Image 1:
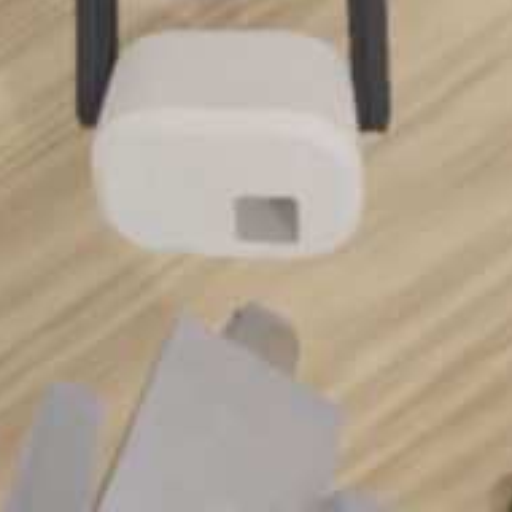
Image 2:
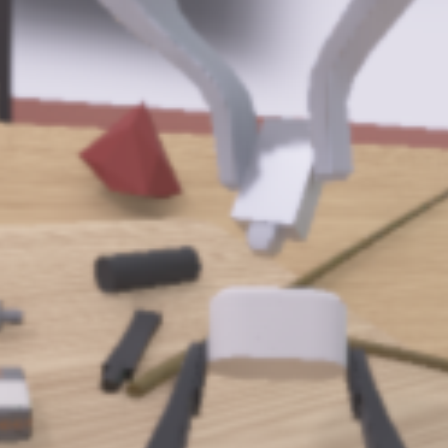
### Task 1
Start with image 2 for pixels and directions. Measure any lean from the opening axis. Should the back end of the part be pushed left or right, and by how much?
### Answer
Left, 15°
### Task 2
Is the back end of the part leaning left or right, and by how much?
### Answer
Right, 15°
